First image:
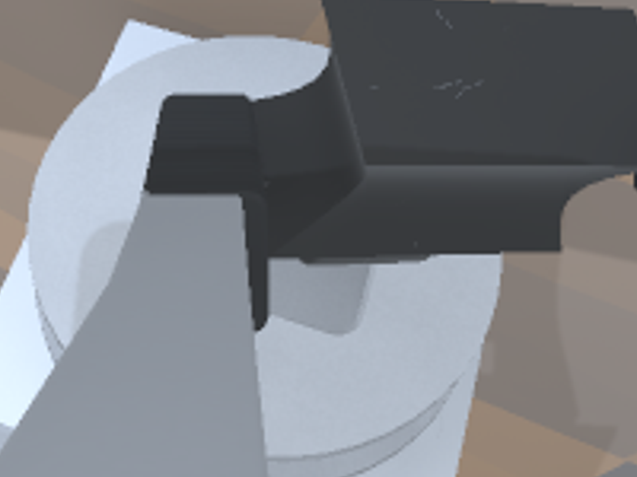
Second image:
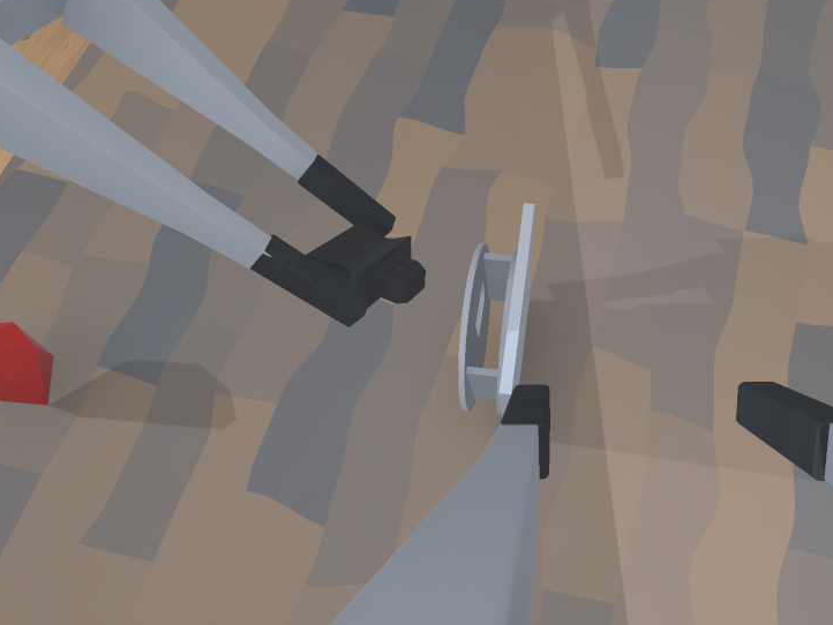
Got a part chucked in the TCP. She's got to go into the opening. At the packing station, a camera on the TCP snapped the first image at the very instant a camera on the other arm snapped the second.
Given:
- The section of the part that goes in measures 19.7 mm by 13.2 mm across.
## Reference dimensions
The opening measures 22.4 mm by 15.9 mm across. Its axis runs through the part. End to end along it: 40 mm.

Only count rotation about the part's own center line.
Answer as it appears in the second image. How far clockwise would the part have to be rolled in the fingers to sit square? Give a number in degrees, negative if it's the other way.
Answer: -10
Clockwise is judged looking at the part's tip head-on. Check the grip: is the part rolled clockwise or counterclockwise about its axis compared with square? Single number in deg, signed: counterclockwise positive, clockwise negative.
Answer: -10
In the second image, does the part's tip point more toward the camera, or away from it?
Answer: Toward
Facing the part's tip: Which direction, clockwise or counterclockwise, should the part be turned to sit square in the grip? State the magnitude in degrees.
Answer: Counterclockwise, 10°
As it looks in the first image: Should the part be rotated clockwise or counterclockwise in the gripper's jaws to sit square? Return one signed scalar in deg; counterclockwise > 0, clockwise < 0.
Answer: -10
